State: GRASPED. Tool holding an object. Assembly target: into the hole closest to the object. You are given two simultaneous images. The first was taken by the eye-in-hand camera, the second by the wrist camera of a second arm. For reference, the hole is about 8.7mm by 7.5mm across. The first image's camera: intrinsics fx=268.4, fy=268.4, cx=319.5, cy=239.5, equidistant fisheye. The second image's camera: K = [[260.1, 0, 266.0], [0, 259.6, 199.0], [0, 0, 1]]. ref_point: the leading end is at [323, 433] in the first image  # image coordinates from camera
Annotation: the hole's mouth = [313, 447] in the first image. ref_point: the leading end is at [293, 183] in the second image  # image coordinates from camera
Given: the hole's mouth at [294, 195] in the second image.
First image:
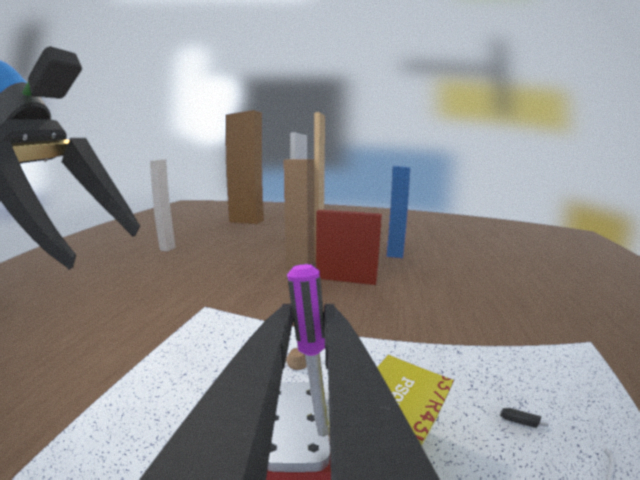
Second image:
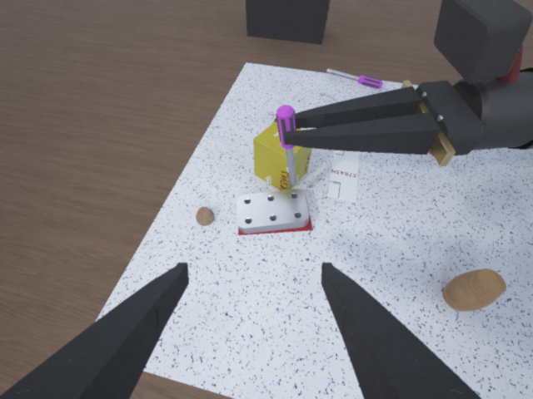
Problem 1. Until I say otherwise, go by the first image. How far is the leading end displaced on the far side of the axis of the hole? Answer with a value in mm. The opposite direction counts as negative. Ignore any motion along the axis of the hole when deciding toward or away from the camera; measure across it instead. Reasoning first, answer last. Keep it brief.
The first image: leading end at [323, 433], hole at [313, 447]
The second image: leading end at [293, 183], hole at [294, 195]
Let g be the gap along the axis, d the offset away from the first image's camera, and s the offset to the right in the first image
s ≈ 6.6 mm
In the first image it looks 9.9 mm out along the axis: 0.56 g + 0.83 d - 0.02 s = 9.9
In the second image it looks -1.3 mm across the axis (right is positive): -0.99 d - 0.1 s = -1.3
Solving: g = 17.0 mm, d = 0.6 mm
So: 0.6
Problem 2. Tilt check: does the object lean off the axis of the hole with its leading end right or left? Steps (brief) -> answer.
Leading end at [323, 433]
50 mm back along its center line: [315, 376]
If it were straight, that would be at [324, 380]
The difference has a component of 8.3 px left
At about 1.81 px/mm, that's 8.3 / 1.81 = 4.6 mm
Its rear end leans asin(4.6 / 50) = 5° that way, so its leading end points right
So: Right
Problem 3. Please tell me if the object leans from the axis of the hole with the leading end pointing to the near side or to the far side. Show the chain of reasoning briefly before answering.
Leading end at [323, 433]
50 mm back along its center line: [315, 376]
If it were straight, that would be at [324, 380]
The difference has a component of 4.1 px to the far side
At about 1.15 px/mm, that's 4.1 / 1.15 = 3.6 mm
Its rear end leans asin(3.6 / 50) = 4° that way, so its leading end points to the near side
So: Near side
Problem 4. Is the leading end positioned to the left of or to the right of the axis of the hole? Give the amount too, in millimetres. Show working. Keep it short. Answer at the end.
Leading end at [323, 433], hole at [313, 447]
Gap along the axis ≈ 17.1 mm
Pushed straight in, it lands at [323, 446]
Its miss has a component of 9.6 px right
Scale that way ≈ 1.46 px/mm
Offset = 9.6 / 1.46 = 6.6 mm
So: 6.6 mm right
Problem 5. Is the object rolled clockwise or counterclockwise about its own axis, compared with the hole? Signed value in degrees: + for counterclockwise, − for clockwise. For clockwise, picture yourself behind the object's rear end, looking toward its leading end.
-3
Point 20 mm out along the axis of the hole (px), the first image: [313, 431]
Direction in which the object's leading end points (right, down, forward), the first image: [0.09, 0.99, 0.14]
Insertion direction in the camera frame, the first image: [0.00, 0.98, 0.21]
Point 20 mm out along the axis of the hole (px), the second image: [294, 185]
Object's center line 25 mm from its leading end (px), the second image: [291, 170]
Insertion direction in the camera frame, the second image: [0.08, 0.59, 0.81]
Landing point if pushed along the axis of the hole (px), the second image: [293, 191]
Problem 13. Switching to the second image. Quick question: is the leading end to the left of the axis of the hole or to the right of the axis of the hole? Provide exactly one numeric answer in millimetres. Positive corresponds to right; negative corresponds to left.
-1.3
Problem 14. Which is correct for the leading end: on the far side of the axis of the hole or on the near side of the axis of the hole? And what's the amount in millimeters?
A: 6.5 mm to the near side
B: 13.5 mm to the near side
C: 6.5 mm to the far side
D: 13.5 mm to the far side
C
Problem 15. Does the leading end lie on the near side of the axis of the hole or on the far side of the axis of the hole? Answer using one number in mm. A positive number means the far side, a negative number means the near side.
6.5
